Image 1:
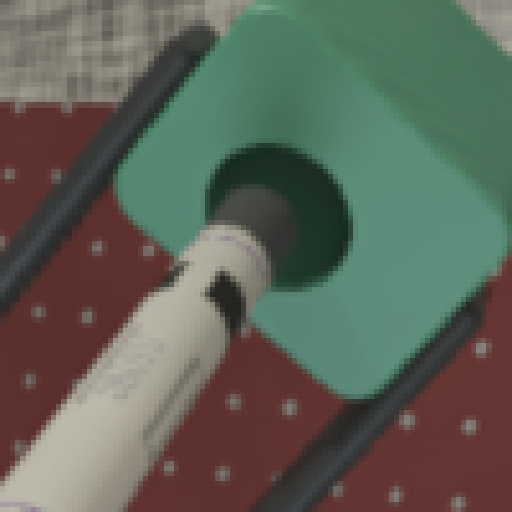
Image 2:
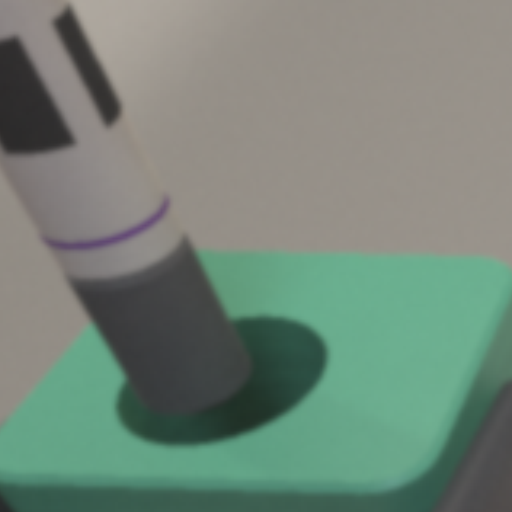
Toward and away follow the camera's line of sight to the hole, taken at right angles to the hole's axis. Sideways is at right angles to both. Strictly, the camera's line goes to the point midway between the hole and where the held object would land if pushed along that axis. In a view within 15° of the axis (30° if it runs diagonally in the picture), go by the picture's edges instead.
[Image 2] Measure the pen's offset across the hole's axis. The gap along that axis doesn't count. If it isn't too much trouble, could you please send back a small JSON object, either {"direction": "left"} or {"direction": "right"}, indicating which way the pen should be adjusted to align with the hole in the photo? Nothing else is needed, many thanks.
{"direction": "right"}

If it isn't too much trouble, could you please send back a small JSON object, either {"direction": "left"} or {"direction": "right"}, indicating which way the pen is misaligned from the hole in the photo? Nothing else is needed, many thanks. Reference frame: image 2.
{"direction": "left"}

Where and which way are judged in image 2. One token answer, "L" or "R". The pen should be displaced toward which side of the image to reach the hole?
R
